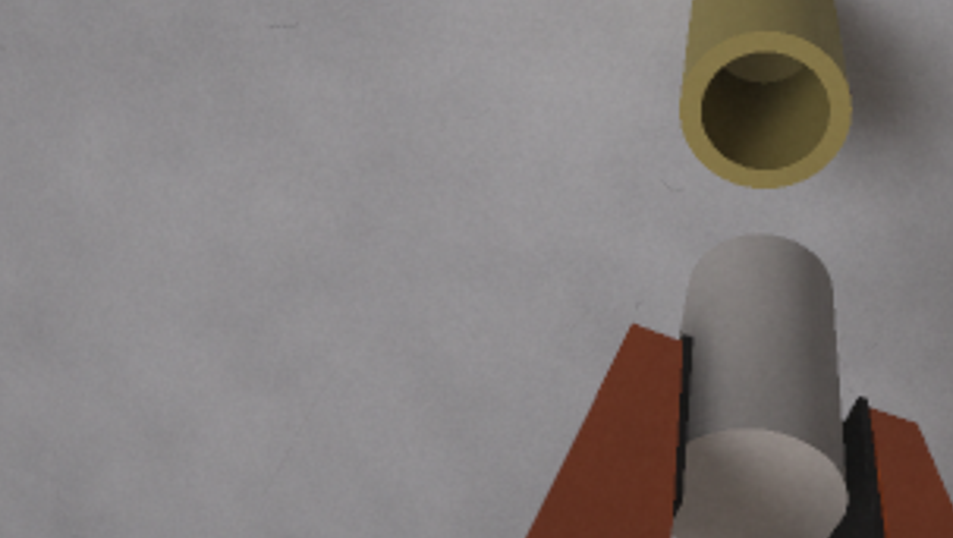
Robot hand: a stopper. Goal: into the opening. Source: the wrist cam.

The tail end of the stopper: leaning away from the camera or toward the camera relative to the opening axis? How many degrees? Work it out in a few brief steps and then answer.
If it were straight, the stopper would be seen about 31° from end-on
It's seen about 37° from end-on
Its tail end leans 37 - 31 = 6° away from the camera, so its tip points toward the camera
Final answer: Away, 6°
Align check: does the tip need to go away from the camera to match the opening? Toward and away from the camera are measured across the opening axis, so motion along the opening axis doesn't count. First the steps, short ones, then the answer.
Tip at [760, 293], opening at [765, 112]
Gap along the axis ≈ 42.2 mm
Pushed straight in, it lands at [758, 127]
Its miss has a component of 14.9 px away from the camera
Scale that way ≈ 6.96 px/mm
Offset = 14.9 / 6.96 = 2.1 mm
Final answer: No
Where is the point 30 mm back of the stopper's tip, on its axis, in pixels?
[749, 496]
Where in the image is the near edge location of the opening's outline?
[764, 51]
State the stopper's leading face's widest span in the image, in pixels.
144 px
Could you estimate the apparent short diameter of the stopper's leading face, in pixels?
115 px
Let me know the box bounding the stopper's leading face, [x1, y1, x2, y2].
[688, 234, 832, 349]
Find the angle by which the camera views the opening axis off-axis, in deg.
24°
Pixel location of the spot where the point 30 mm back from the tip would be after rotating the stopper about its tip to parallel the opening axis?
[762, 472]
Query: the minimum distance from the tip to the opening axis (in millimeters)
2.3 mm
